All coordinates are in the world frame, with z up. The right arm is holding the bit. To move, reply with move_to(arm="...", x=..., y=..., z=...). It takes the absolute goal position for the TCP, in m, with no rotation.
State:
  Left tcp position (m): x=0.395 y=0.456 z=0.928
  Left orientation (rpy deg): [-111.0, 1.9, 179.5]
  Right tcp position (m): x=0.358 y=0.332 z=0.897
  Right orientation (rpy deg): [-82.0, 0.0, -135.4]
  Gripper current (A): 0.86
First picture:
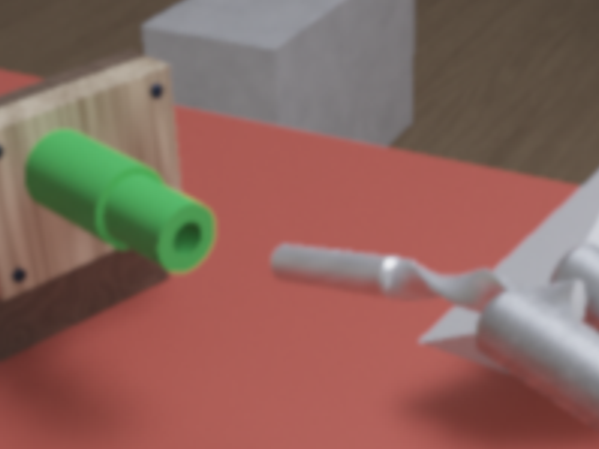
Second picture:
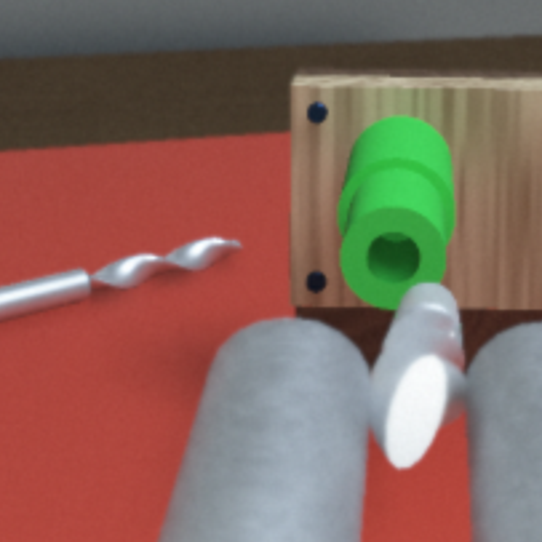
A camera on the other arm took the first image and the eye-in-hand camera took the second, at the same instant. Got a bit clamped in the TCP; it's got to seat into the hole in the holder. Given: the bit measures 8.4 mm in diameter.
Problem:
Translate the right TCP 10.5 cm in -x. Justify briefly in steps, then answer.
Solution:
Now at x=0.358 y=0.332 z=0.897
Move by x=-0.105 y=0.000 z=0.000
x: 0.358 - 0.105 = 0.253
y: 0.332 + 0.000 = 0.332
z: 0.897 + 0.000 = 0.897
=> move_to(arm="right", x=0.253, y=0.332, z=0.897)
